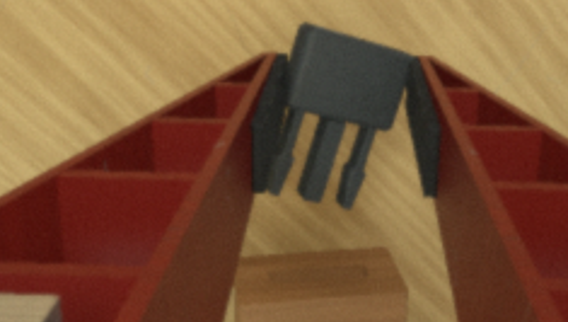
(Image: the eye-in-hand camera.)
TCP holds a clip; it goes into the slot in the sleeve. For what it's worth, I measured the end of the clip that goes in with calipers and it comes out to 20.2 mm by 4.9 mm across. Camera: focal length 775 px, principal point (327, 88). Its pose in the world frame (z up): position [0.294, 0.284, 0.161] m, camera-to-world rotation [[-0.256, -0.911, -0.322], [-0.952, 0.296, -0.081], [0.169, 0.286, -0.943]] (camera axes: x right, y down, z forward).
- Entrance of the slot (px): (318, 273)
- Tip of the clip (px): (307, 198)
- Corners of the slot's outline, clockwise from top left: (267, 270), (364, 263), (369, 276), (269, 284)
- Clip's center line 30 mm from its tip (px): (352, 59)
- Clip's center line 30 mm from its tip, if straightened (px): (309, 56)
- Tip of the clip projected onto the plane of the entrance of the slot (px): (307, 266)
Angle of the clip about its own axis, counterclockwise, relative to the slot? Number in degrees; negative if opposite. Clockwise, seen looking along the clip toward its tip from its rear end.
+9
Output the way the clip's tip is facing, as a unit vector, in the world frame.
[-0.83, 0.55, 0.10]
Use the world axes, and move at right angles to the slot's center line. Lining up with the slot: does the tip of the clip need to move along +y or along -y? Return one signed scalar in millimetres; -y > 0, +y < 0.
+1.7
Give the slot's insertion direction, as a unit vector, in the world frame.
[-0.96, 0.28, 0.00]
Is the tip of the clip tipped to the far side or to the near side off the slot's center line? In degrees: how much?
Near side, 9 deg
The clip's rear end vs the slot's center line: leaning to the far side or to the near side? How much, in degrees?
Far side, 9 deg
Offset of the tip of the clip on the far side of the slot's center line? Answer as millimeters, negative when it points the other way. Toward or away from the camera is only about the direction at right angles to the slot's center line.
+3.1
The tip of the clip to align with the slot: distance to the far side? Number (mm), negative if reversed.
-3.1
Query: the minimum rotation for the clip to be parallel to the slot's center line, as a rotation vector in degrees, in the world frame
[-2, -5, 18]
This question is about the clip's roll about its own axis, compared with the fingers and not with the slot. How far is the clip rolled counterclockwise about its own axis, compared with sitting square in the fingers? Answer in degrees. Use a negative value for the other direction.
+22
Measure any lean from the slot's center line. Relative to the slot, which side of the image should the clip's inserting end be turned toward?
Right
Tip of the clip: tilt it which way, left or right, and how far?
17° to the right
